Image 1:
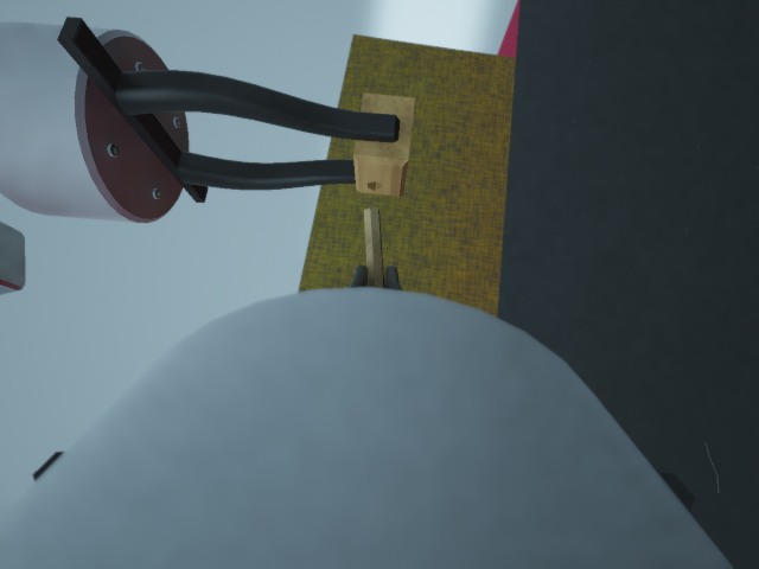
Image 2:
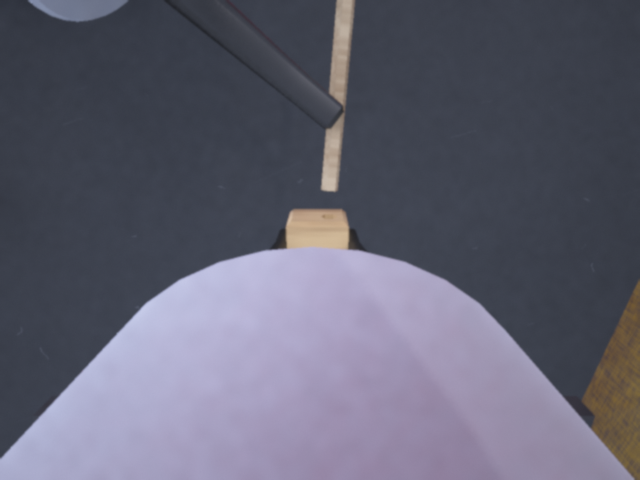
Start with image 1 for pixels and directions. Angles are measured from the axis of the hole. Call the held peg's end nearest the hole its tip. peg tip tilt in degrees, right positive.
-11
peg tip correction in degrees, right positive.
11
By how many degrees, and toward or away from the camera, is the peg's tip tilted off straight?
4 degrees, toward the camera.
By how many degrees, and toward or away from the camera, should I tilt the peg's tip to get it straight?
4 degrees, away from the camera.
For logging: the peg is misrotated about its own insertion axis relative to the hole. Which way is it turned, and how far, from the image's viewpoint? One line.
counterclockwise 10 degrees
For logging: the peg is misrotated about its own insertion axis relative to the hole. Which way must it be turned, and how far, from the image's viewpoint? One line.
clockwise 10 degrees
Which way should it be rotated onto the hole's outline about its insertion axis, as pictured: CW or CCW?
CW
